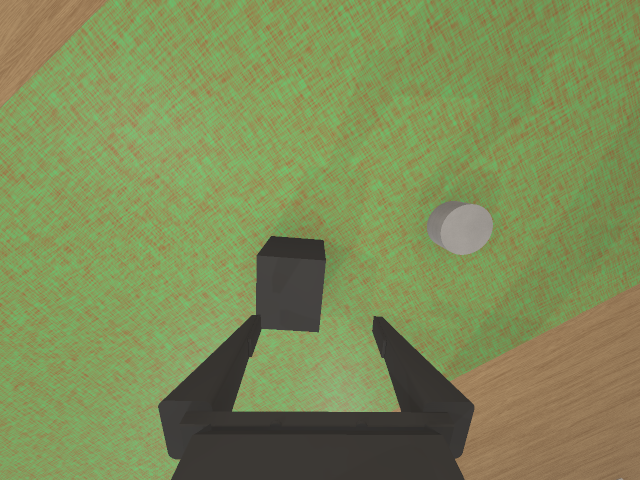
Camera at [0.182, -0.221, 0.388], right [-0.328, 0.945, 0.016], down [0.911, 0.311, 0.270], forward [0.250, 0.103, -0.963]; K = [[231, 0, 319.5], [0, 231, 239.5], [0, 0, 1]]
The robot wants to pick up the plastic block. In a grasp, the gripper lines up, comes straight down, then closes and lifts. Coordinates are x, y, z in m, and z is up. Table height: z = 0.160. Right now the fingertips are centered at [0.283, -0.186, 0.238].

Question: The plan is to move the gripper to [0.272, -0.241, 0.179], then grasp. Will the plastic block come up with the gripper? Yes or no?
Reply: No

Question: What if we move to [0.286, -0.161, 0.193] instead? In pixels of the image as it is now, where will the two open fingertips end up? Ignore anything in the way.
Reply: [295, 302] and [383, 303]

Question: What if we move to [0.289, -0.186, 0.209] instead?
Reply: [266, 307] and [362, 309]

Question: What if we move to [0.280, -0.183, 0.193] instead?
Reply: [275, 291] and [365, 292]

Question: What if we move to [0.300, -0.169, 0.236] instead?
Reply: [276, 344] and [383, 345]
